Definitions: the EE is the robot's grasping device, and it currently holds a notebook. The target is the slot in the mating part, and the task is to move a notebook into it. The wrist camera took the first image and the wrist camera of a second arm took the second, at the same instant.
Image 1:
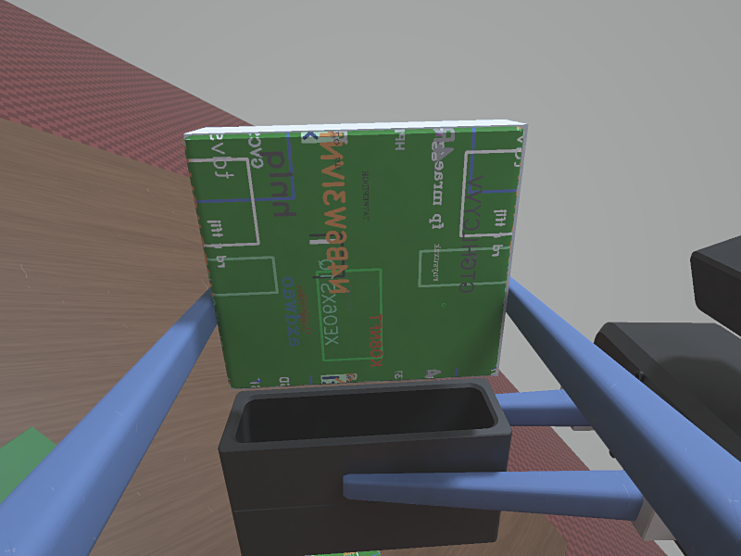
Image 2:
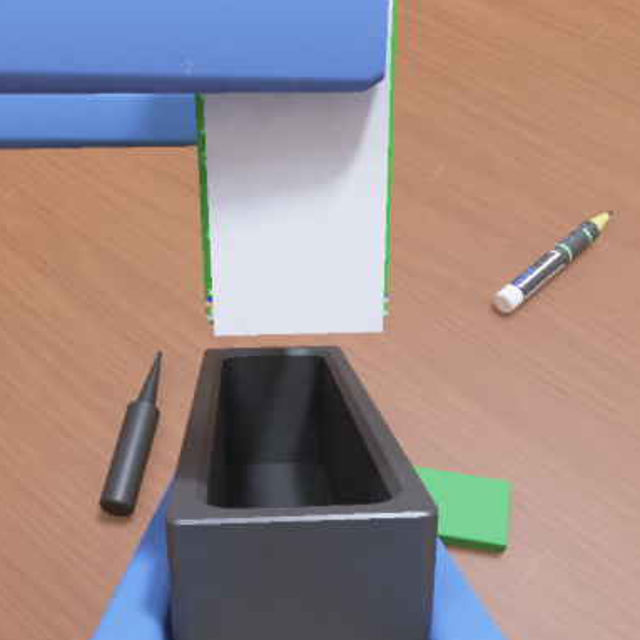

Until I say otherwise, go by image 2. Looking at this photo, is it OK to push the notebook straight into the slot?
Yes. It's lined up and straight, so push it straight in.
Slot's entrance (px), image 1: (365, 410)
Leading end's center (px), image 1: (363, 366)
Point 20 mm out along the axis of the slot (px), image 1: (363, 365)
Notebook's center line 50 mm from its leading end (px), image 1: (359, 230)
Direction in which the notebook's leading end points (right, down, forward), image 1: [0.02, 0.91, 0.40]
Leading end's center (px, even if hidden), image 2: (280, 285)
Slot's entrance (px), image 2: (282, 401)
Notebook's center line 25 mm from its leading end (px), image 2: (277, 116)
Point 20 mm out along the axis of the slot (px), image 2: (280, 282)
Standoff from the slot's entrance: 19.6 mm
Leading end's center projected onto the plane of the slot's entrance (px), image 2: (282, 401)
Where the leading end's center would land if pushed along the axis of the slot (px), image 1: (365, 410)
